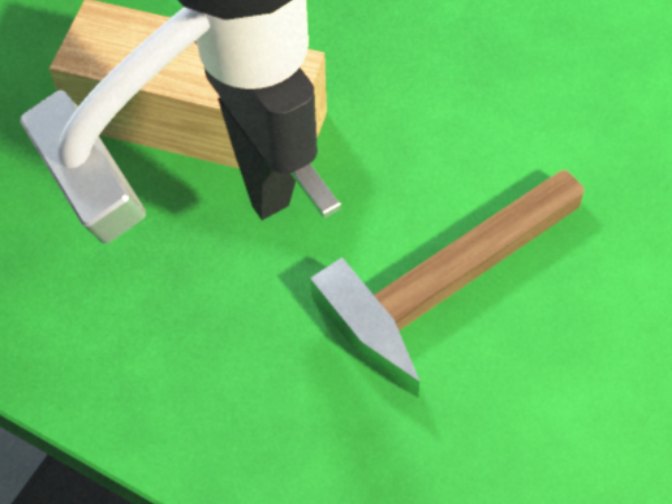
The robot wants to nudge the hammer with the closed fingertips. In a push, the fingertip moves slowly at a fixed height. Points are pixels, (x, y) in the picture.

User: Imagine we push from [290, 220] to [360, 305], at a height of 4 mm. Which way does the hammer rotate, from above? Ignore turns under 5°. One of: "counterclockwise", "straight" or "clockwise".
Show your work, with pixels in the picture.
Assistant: In the picture, it goes mostly down.
The center of mass is at [375, 313]. Projected to the push's height, it's at [374, 318].
The push's line passes through the center of mass.
Pushing down, through the center of mass, slides it with almost no turn.
Answer: straight
